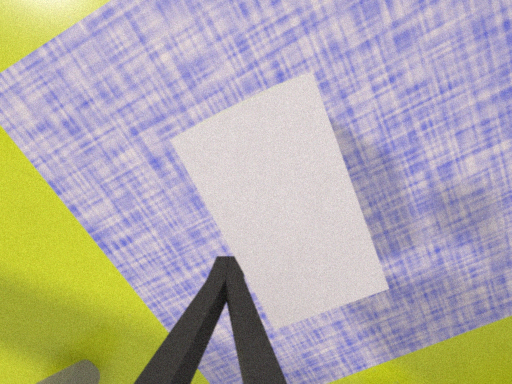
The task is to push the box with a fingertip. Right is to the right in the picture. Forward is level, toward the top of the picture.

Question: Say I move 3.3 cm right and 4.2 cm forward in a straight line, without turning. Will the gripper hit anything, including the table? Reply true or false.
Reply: true
